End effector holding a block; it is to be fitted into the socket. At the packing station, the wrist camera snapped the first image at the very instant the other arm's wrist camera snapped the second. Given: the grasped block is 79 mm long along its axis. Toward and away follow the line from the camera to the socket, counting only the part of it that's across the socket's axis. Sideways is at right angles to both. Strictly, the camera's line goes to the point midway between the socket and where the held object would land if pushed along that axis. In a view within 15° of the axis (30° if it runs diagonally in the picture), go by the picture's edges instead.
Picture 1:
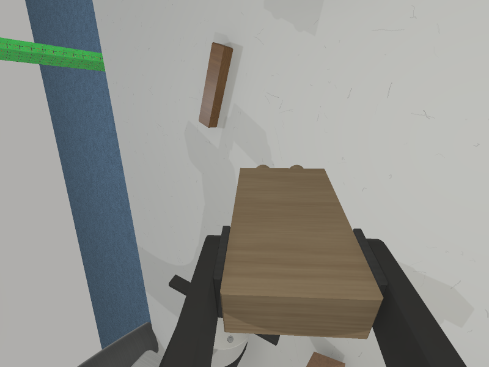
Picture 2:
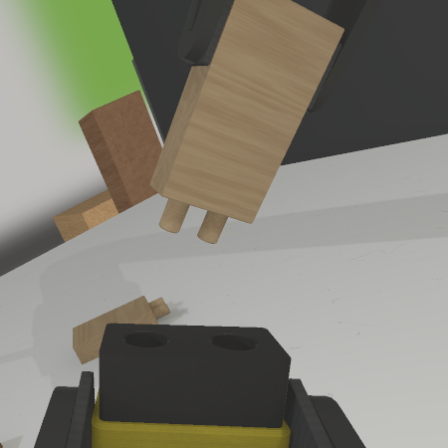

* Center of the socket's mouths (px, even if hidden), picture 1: [228, 278]
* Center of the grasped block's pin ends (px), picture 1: [279, 171]
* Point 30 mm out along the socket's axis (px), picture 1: [208, 310]
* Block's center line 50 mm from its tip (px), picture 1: [287, 238]
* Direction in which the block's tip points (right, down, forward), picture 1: [0.06, -0.51, 0.86]
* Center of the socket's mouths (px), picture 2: [189, 339]
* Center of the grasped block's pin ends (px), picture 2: [187, 234]
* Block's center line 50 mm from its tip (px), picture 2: [243, 101]
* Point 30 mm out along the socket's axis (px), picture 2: [199, 180]
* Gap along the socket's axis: 9.7 mm
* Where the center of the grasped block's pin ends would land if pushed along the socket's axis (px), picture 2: [186, 259]
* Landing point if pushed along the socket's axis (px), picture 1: [282, 167]
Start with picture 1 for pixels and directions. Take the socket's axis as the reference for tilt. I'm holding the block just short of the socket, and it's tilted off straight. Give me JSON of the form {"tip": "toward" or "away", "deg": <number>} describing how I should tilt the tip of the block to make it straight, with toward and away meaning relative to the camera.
{"tip": "away", "deg": 4}
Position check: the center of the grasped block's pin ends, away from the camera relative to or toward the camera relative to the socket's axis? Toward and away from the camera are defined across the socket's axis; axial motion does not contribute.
Toward
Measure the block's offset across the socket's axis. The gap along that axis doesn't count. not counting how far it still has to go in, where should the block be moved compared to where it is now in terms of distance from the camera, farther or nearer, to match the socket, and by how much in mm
farther, 88.4 mm
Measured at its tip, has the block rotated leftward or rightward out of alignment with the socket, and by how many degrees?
Leftward, 20°
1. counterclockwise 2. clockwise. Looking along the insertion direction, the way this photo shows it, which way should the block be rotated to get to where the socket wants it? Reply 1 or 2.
2
